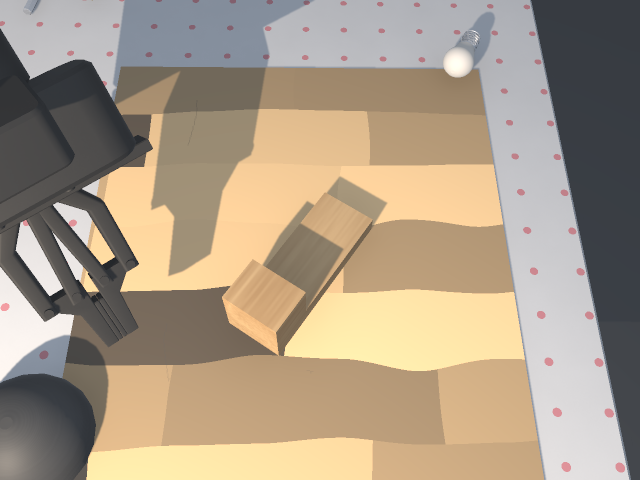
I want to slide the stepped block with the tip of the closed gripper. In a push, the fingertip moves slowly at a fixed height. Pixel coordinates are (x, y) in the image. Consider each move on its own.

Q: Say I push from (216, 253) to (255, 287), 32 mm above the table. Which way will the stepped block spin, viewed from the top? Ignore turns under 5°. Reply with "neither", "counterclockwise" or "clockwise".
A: counterclockwise

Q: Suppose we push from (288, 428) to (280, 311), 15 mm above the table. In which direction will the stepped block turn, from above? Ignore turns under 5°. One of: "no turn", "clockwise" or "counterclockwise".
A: clockwise

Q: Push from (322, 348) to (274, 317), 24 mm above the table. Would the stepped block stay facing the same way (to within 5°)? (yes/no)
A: no

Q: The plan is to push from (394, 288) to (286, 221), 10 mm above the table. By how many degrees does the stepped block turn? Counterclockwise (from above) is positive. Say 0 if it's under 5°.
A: 51

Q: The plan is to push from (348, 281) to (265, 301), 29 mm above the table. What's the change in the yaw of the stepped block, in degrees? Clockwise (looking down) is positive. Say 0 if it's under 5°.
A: 21

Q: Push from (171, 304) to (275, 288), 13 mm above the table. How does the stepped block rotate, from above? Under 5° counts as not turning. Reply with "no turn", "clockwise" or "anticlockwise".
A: anticlockwise

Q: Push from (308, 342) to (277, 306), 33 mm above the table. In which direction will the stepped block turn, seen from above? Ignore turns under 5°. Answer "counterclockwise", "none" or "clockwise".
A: clockwise

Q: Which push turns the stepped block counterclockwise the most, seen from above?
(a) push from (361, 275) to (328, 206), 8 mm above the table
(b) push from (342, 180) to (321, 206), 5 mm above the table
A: (a)
